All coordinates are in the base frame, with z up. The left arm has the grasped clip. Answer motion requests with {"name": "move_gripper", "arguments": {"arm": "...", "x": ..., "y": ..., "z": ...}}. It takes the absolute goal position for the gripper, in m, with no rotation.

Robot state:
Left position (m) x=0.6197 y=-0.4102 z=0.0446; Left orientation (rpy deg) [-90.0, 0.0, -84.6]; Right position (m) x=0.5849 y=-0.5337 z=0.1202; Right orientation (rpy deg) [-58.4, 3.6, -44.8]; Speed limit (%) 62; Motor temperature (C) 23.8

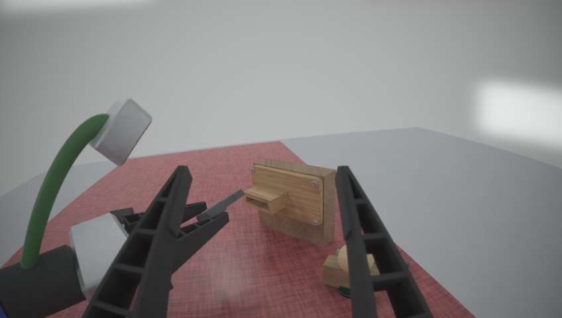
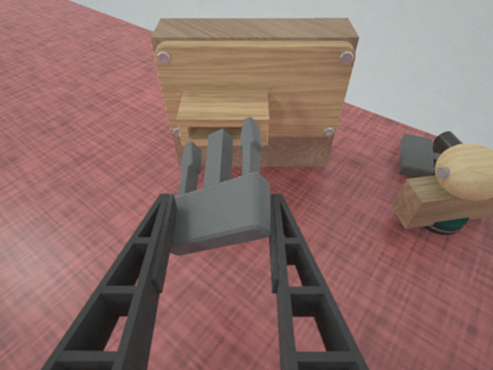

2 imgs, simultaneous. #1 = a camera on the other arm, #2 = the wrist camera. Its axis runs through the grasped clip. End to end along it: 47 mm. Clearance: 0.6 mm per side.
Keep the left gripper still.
{"name": "move_gripper", "arguments": {"arm": "left", "x": 0.6197, "y": -0.4102, "z": 0.0446}}
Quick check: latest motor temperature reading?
23.8 C
